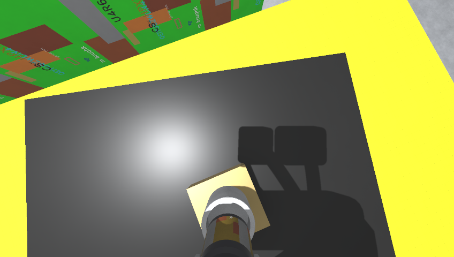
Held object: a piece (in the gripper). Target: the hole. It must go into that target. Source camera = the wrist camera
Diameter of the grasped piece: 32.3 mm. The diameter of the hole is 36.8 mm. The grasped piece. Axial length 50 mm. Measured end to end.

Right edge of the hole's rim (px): (250, 224)
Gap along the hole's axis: 10 mm
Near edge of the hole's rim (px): (227, 201)
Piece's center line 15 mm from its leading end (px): (227, 247)
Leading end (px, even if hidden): (228, 232)
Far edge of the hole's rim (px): (228, 248)
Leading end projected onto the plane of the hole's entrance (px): (228, 226)
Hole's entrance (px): (228, 225)

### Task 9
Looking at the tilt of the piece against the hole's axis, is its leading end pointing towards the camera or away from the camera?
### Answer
Towards

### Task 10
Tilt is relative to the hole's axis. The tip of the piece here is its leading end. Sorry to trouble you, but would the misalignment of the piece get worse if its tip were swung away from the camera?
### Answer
No
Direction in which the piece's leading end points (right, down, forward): [0.03, -0.04, 1.00]
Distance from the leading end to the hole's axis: 1 mm
